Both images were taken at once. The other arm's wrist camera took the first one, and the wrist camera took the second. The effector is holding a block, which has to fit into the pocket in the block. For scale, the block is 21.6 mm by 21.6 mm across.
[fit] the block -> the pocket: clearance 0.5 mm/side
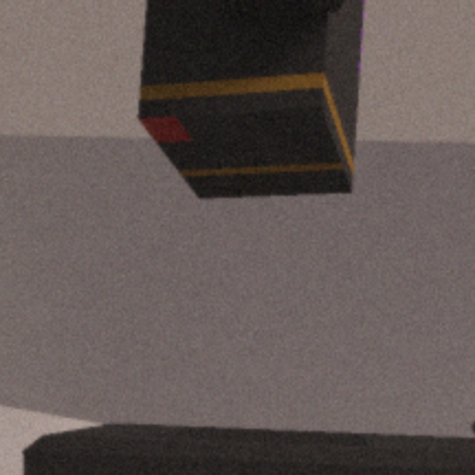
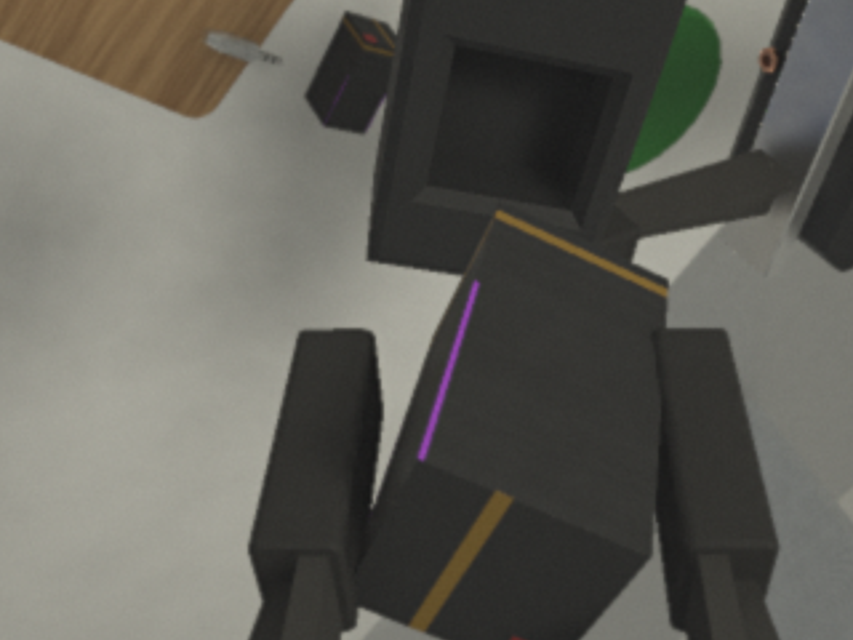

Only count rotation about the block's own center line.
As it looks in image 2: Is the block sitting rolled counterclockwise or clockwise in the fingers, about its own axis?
clockwise
